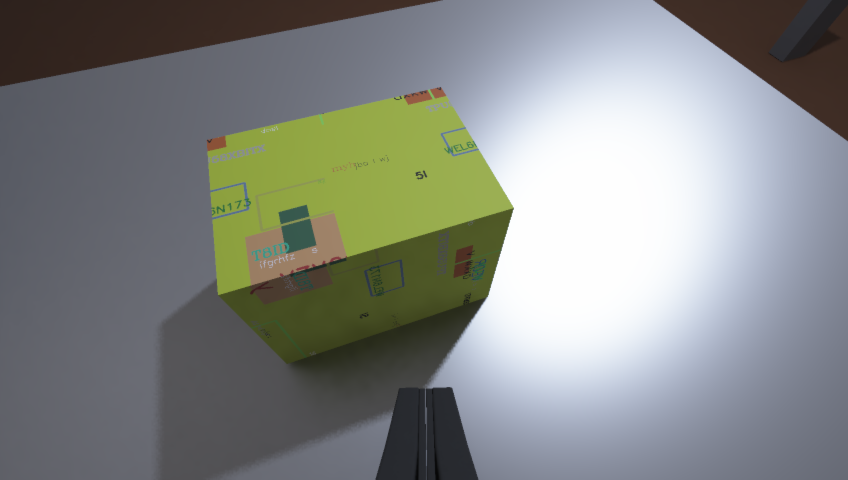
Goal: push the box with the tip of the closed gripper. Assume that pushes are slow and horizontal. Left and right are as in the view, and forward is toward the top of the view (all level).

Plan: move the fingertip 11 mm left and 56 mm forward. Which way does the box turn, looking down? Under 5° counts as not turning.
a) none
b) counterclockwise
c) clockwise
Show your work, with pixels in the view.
The push goes from [426, 423] to [396, 257].
In the view, it goes mostly up.
The center of mass is at [363, 227].
The push's line passes right of the center of mass.
Pushing up, right of the center of mass, turns it counterclockwise.
Answer: b

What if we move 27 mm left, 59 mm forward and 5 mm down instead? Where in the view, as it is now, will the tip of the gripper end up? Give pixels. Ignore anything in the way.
[353, 257]
